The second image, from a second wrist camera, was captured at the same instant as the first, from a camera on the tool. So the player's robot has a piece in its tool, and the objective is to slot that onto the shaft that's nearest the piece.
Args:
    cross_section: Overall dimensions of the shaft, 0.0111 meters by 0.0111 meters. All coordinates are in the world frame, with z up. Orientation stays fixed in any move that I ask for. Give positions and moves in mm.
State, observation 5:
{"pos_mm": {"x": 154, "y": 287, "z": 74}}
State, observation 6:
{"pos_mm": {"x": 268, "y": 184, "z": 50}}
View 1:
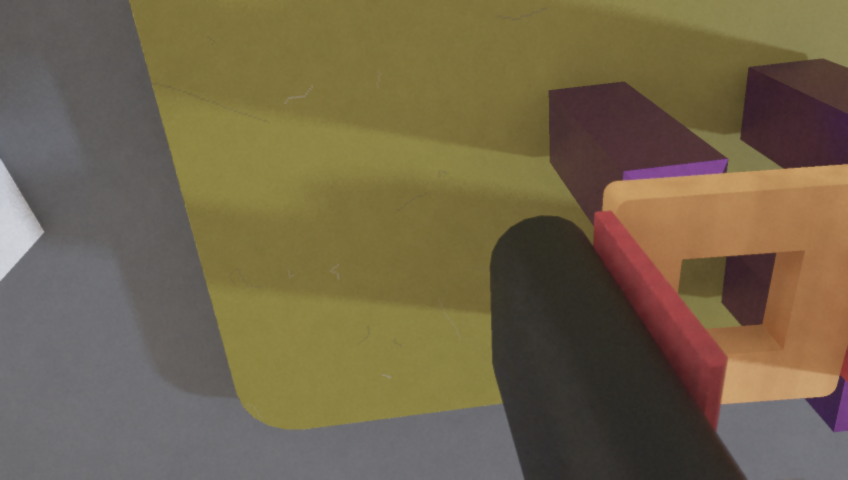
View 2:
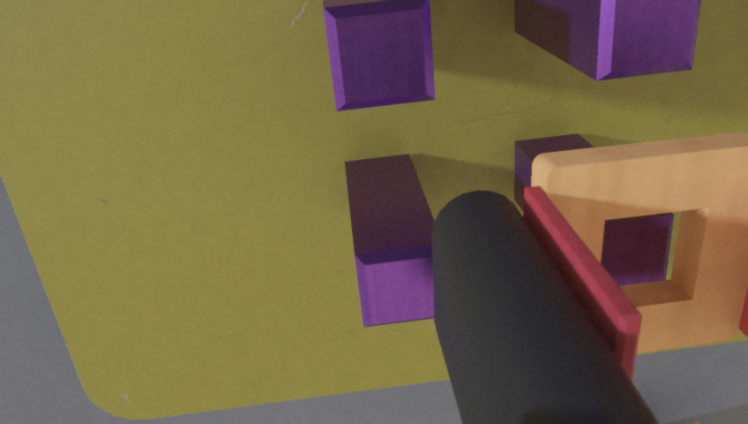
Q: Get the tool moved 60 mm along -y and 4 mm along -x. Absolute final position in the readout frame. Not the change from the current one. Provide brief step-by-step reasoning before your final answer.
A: Now at {"x": 268, "y": 184, "z": 50}
Move by {"x": -4, "y": -60, "z": 0}
x: 268 - 4 = 264
y: 184 - 60 = 124
z: 50 + 0 = 50
Final answer: {"x": 264, "y": 124, "z": 50}

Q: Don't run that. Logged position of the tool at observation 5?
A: {"x": 154, "y": 287, "z": 74}

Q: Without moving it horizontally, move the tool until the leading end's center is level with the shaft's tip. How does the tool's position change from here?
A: {"x": 0, "y": 0, "z": -4}
